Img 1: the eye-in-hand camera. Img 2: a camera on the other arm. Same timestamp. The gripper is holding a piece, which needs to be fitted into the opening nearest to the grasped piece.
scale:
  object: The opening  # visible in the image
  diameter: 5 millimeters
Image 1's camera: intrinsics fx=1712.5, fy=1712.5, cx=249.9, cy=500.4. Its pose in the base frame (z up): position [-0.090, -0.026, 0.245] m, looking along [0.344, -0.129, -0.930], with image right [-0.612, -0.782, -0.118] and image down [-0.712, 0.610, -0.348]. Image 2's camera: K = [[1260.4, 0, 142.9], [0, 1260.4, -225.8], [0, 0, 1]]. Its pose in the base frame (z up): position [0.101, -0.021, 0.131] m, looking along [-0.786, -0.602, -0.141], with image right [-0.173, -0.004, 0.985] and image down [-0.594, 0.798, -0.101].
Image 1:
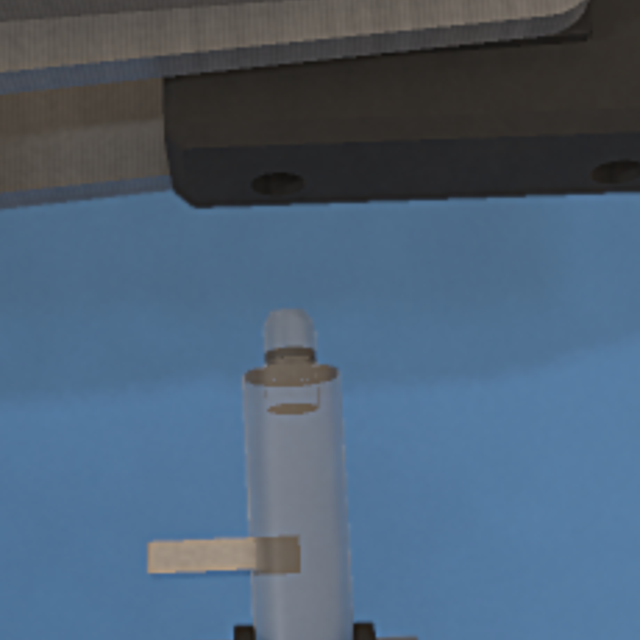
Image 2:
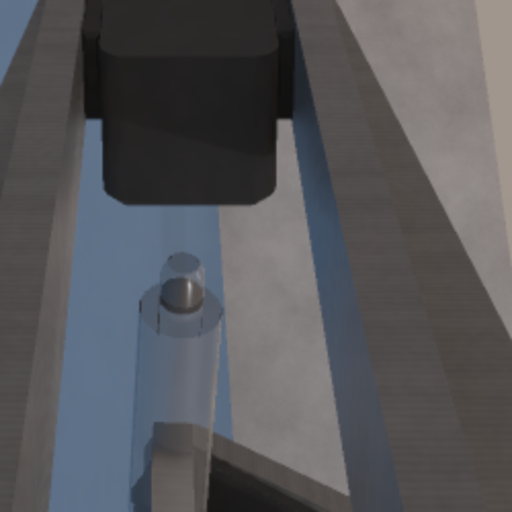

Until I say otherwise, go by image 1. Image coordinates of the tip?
(288, 313)
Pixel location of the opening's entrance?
(278, 184)
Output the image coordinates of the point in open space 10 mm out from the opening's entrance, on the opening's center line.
(281, 289)
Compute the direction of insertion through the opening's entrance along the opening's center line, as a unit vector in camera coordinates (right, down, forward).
[-0.03, -0.97, 0.24]
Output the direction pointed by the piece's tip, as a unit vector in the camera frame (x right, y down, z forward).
[-0.04, -0.98, 0.17]
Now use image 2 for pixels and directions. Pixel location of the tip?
(183, 262)
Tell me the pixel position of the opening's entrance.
(170, 155)
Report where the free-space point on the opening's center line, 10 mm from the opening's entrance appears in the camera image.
(171, 243)
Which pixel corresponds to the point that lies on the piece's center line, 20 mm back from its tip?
(172, 423)
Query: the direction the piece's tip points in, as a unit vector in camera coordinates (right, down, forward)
[0.05, -0.96, -0.29]
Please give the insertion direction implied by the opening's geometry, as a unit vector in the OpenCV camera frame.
[-0.01, -0.96, -0.28]
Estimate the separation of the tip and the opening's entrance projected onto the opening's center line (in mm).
13
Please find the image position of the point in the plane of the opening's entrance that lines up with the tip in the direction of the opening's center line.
(183, 152)
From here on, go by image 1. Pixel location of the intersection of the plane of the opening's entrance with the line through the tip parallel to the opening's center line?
(283, 178)
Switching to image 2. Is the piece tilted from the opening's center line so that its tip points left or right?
Right
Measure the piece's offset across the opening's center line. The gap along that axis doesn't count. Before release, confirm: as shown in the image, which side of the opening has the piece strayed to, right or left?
Right
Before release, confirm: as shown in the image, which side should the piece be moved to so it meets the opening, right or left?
Left
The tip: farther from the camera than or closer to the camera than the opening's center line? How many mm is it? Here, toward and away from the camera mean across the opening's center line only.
1 mm farther
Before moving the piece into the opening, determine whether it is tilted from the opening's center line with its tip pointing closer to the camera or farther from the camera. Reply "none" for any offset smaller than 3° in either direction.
none
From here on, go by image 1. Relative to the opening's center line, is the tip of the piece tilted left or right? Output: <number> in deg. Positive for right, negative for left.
-1
